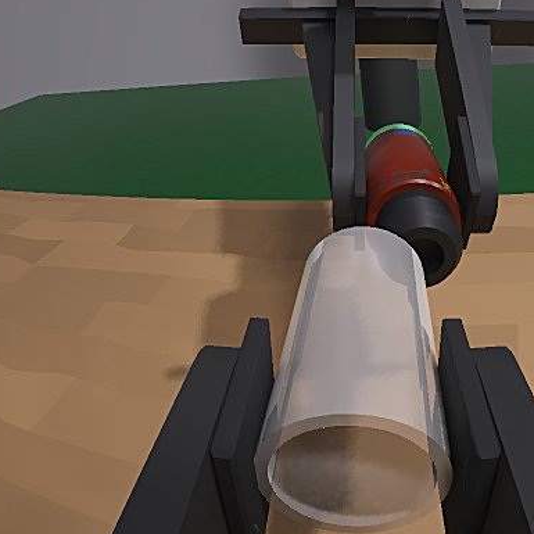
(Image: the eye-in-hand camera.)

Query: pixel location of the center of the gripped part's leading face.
[363, 279]

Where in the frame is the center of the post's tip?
[422, 258]

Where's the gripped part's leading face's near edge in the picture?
[355, 226]

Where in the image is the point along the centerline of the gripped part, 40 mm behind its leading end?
[354, 443]

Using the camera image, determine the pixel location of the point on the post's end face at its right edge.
[456, 253]

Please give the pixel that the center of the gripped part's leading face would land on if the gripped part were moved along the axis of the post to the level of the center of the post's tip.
[363, 254]

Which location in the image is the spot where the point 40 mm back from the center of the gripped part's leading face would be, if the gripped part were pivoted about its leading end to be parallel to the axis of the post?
[367, 444]

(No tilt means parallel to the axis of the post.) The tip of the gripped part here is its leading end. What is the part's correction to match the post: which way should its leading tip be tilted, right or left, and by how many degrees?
Left, 2 degrees

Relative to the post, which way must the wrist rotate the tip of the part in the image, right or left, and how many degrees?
Left, 2 degrees

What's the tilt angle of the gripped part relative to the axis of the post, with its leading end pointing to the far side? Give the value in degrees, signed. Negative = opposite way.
0

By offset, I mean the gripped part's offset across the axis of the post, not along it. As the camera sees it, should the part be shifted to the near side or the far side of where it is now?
the far side

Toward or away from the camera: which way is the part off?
Toward the camera
